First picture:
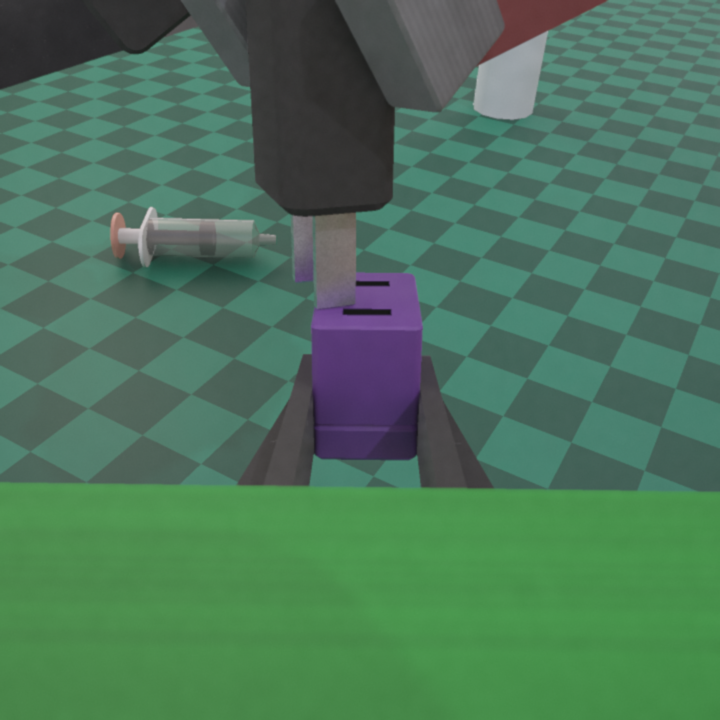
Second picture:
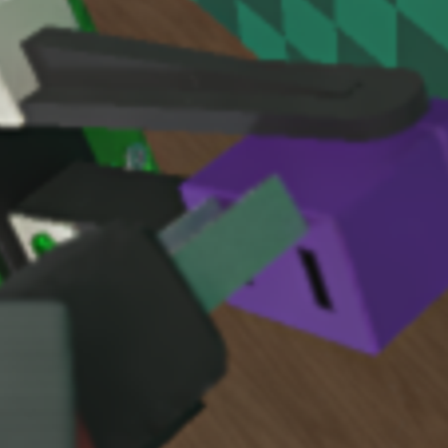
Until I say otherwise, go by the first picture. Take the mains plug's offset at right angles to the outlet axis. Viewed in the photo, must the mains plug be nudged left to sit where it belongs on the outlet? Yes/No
No
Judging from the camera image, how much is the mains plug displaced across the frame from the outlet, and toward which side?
7.2 mm toward the left
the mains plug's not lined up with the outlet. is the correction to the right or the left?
to the right
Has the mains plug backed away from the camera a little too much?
Yes
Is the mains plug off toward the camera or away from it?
away
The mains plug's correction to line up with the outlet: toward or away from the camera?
Toward
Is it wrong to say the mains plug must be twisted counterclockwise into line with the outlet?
Yes
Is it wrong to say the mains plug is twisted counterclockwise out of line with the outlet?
No
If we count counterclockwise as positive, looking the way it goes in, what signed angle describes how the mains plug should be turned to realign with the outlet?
-20.5°
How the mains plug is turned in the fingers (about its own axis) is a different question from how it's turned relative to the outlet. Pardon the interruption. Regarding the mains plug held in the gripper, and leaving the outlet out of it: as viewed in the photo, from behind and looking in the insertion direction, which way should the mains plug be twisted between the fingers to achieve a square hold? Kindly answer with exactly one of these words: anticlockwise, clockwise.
anticlockwise
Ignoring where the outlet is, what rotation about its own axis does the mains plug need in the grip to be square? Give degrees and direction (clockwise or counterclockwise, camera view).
24.3° counterclockwise
